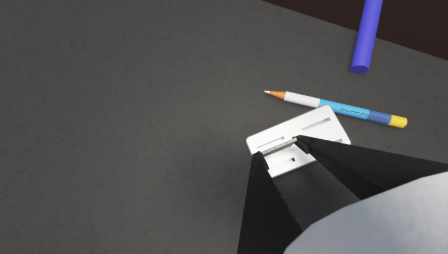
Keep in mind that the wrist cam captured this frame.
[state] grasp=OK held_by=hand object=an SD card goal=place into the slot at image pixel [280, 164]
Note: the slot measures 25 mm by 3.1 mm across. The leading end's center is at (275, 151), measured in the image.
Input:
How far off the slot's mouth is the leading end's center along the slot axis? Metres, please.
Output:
Unclear when looking along the axis: about 0.002 to 0.021 m. A look from the side would help.

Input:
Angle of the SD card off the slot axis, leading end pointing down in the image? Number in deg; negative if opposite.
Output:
0

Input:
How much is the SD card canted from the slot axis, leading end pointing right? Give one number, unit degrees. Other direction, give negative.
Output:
+1

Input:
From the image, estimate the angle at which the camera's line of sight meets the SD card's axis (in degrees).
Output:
7

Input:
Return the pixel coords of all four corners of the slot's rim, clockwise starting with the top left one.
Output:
(265, 168), (293, 157), (295, 160), (267, 172)

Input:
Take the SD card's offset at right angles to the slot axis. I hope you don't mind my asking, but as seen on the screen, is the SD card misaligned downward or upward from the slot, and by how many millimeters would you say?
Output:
Upward, 10 mm

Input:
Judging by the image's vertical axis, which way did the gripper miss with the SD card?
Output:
Up

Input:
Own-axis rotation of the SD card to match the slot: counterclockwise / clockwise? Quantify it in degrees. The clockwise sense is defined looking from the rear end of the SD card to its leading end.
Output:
0 degrees

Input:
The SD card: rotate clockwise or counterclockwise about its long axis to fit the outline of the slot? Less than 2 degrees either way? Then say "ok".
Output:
ok

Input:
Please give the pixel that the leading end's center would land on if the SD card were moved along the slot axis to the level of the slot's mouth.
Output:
(274, 152)

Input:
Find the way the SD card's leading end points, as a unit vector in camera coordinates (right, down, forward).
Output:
[0.18, 0.22, 0.96]

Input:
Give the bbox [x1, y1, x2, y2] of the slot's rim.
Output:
[265, 157, 295, 172]

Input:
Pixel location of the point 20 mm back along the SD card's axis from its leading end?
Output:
(277, 148)
